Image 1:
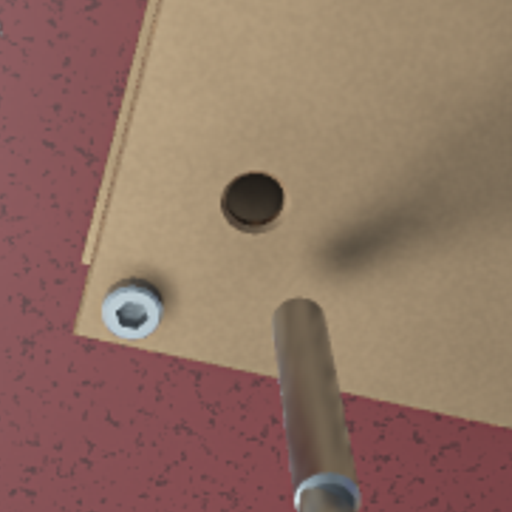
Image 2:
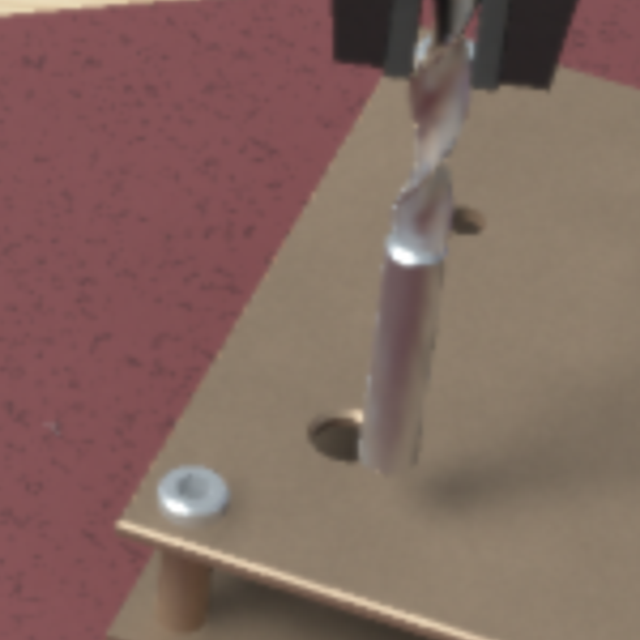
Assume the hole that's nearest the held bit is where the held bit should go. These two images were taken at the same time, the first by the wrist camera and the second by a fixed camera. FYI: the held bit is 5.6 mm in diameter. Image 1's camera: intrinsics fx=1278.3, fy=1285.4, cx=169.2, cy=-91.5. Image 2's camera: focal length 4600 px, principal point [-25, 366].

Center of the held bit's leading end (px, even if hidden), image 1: [298, 318]
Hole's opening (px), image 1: [255, 202]
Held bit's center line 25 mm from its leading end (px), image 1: [326, 492]
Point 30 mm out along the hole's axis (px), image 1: [279, 383]
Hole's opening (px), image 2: [346, 435]
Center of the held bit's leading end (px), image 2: [387, 458]
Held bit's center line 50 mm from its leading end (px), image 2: [447, 28]
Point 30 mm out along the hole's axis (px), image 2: [378, 191]
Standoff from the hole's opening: 7 mm
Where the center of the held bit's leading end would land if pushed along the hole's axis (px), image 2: [380, 510]
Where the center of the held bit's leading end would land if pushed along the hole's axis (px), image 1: [292, 282]
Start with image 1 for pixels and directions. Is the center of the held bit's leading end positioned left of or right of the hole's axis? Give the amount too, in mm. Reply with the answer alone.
Right, 3 mm
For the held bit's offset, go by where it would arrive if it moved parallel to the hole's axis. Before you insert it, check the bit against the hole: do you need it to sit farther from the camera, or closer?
Closer
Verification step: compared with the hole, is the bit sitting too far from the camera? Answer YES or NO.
YES
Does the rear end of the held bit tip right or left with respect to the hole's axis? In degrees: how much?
0 degrees
